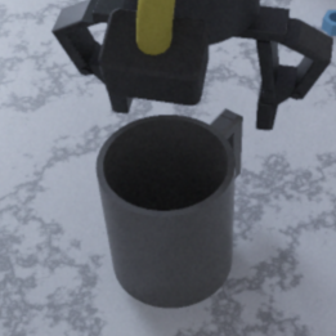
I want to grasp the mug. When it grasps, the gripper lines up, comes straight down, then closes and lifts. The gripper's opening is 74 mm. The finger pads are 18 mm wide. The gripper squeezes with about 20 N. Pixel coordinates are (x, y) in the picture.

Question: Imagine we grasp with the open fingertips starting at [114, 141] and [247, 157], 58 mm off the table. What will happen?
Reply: It's held firmly, and lifts cleanly.
